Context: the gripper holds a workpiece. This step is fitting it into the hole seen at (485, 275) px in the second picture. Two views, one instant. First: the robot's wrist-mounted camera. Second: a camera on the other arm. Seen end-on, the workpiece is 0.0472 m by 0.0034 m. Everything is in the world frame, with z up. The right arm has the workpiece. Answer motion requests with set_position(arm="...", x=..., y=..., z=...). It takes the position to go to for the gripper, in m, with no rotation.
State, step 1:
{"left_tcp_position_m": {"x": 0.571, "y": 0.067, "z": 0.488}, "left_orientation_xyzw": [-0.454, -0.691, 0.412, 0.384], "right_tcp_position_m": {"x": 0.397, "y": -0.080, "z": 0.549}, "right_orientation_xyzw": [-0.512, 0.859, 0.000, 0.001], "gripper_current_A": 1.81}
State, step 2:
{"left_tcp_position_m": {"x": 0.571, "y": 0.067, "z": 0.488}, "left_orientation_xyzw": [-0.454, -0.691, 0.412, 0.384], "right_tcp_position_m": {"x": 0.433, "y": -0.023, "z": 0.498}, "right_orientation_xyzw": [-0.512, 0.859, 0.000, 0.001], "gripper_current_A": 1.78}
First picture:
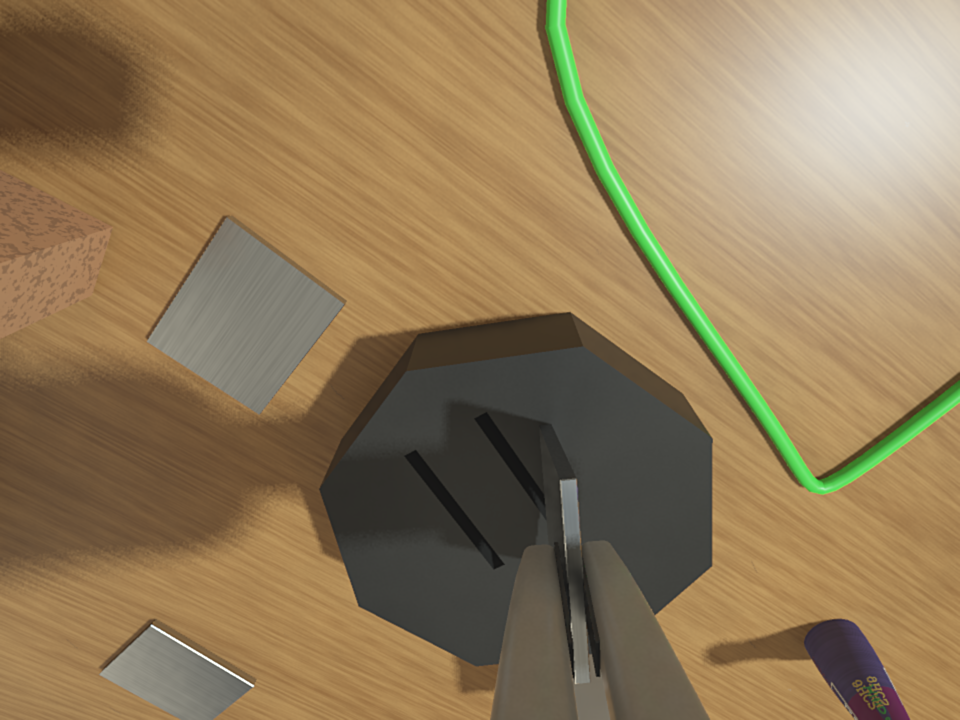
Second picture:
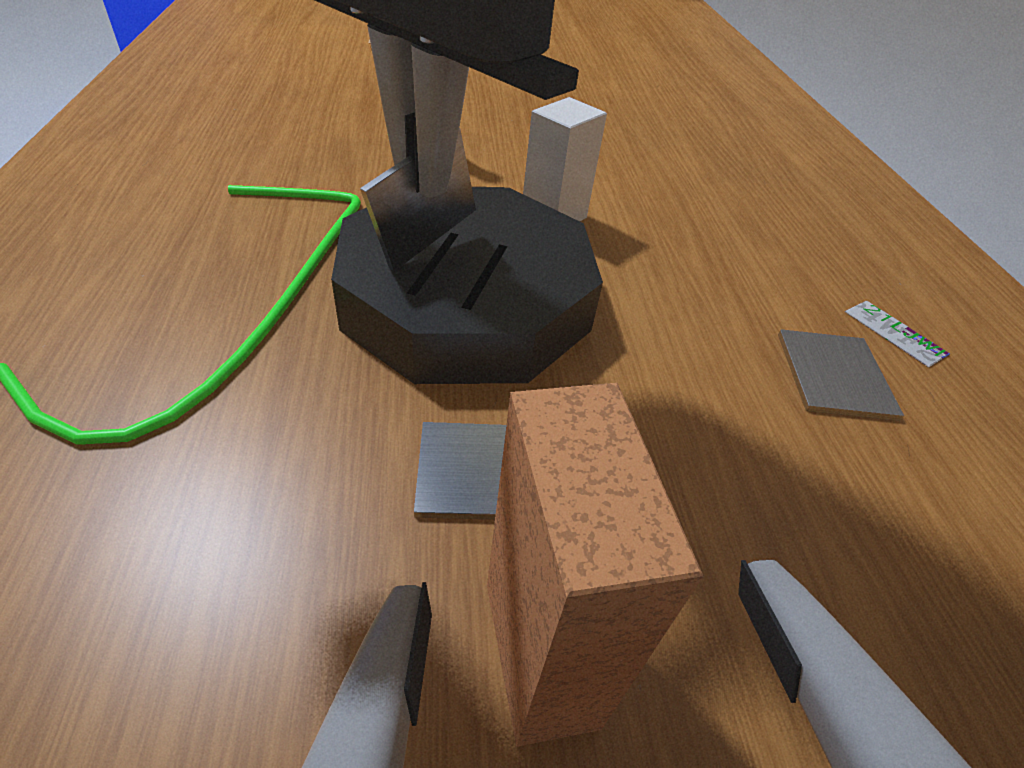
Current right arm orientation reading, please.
[-0.512, 0.859, 0.000, 0.001]

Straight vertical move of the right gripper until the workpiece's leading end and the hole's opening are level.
set_position(arm="right", x=0.433, y=-0.023, z=0.492)

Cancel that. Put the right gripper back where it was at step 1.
set_position(arm="right", x=0.397, y=-0.080, z=0.549)
